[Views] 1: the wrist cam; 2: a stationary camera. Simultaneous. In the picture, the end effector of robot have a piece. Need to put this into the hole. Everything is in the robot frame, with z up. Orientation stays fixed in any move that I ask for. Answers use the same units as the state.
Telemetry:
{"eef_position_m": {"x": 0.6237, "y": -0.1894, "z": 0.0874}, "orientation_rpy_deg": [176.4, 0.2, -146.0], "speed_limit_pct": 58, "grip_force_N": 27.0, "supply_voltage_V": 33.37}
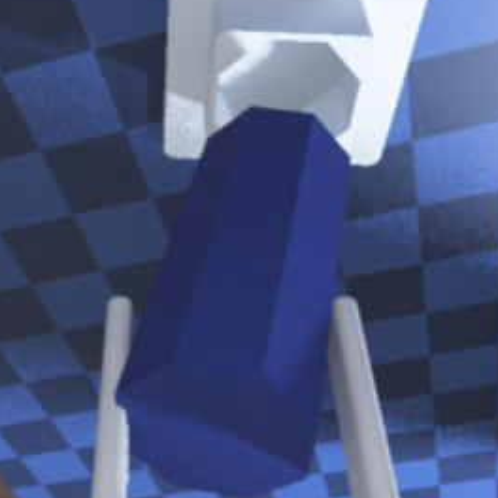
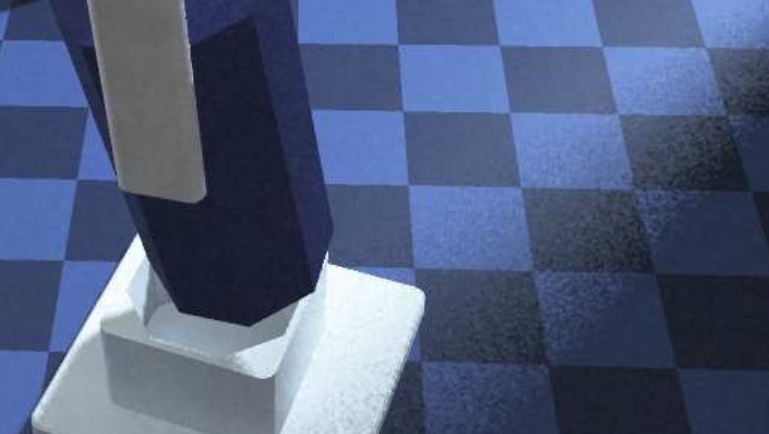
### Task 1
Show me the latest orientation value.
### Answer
[176.4, 0.2, -146.0]
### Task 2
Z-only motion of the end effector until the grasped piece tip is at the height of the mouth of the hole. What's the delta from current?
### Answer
{"x": 0.0000, "y": 0.0000, "z": -0.0171}
